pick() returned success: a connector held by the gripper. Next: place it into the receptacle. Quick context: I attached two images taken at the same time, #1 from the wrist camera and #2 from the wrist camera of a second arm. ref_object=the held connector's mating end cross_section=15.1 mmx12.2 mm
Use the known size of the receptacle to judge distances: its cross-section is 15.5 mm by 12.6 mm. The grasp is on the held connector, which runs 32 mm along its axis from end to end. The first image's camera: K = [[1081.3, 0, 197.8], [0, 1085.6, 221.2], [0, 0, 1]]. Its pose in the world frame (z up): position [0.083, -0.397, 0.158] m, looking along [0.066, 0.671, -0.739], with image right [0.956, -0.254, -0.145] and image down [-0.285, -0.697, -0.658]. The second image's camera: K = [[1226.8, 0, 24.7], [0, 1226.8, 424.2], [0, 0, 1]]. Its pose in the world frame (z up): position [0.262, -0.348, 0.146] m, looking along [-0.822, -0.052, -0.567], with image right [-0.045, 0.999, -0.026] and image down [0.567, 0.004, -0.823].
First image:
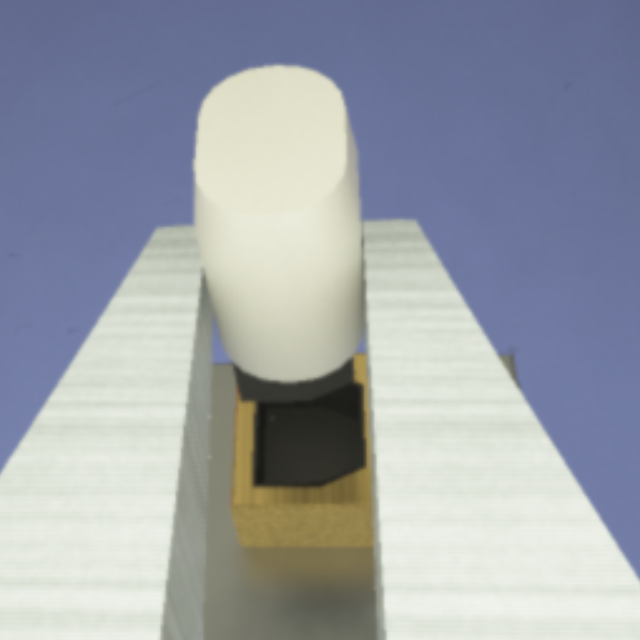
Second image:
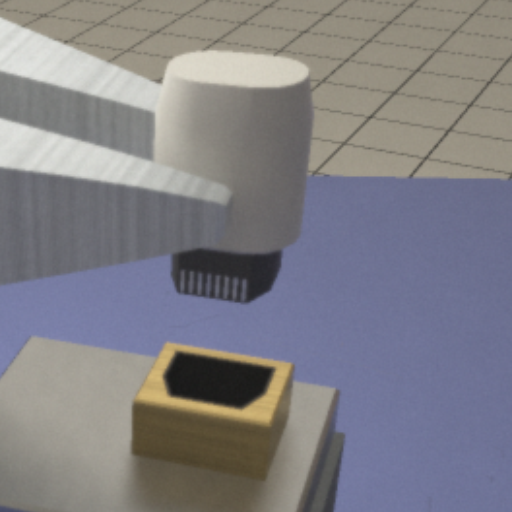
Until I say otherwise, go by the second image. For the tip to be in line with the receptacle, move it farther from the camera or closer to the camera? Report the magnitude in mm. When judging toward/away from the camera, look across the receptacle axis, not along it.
0 mm
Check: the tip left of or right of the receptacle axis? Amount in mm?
0 mm
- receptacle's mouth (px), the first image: (309, 425)
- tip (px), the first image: (297, 343)
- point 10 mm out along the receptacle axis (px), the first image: (303, 380)
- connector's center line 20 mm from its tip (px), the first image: (282, 225)
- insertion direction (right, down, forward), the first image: [0.15, 0.66, 0.74]
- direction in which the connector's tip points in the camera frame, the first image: [0.14, 0.66, 0.74]
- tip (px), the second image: (222, 280)
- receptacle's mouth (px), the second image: (215, 380)
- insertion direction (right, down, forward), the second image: [0.03, 0.82, 0.57]
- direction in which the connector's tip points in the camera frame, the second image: [0.03, 0.82, 0.57]
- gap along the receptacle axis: 18 mm
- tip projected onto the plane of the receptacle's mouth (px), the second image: (214, 380)
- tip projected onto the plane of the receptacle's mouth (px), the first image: (308, 426)
